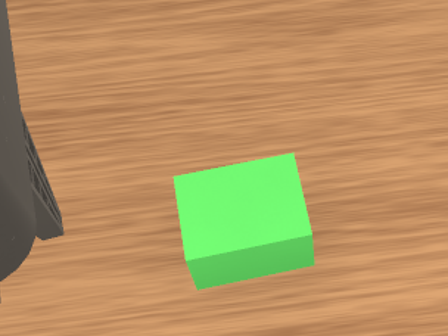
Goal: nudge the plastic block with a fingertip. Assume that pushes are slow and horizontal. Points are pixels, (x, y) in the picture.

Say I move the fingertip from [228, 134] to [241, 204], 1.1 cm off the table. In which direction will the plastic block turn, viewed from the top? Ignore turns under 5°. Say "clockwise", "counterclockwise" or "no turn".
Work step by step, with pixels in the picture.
In the picture, it goes mostly down.
The center of mass is at [245, 221].
The push's line passes through the center of mass.
Pushing down, through the center of mass, slides it with almost no turn.
Answer: no turn
